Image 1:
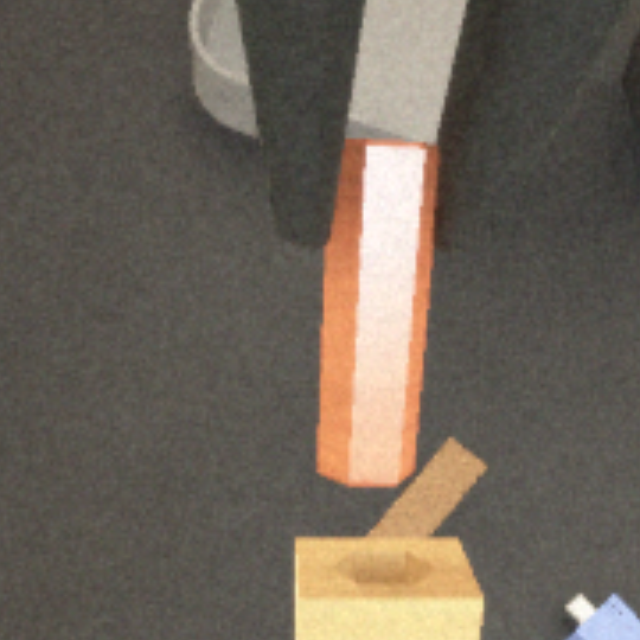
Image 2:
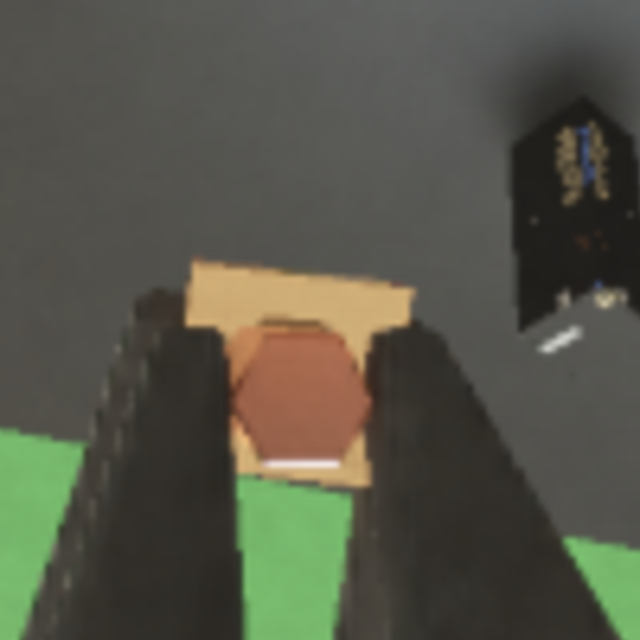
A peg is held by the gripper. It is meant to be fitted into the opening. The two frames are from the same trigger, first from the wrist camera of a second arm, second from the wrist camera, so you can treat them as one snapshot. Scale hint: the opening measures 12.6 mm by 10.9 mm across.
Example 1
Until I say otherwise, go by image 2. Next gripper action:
Tilt the peg's tail end 2° toward the bottom of the picture, pivoting on its leading end. Turn it 6° clockwise, as seen from its tail end. Shift the peg 2.5 mm right. Then push it straight in.
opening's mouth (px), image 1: [383, 567]
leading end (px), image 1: [365, 475]
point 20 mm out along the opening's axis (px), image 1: [392, 384]
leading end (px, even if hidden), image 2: [269, 382]
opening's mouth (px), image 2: [290, 377]
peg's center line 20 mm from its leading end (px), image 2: [289, 393]
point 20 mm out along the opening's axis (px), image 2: [304, 397]
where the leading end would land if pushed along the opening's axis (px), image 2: [264, 372]
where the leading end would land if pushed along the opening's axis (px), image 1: [362, 566]
